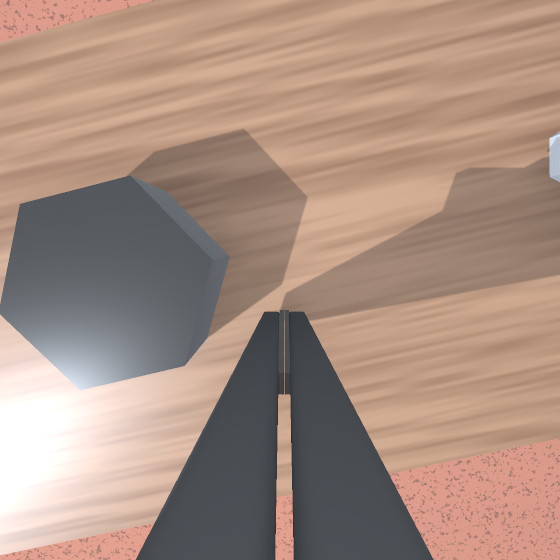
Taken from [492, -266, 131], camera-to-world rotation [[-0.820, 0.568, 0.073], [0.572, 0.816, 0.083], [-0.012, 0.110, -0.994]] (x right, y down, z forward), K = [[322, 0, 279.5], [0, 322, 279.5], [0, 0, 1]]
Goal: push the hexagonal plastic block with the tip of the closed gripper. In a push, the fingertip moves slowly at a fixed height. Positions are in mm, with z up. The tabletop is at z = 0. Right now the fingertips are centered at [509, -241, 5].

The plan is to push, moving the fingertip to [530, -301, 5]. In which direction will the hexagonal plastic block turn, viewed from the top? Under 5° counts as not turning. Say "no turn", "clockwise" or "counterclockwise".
counterclockwise
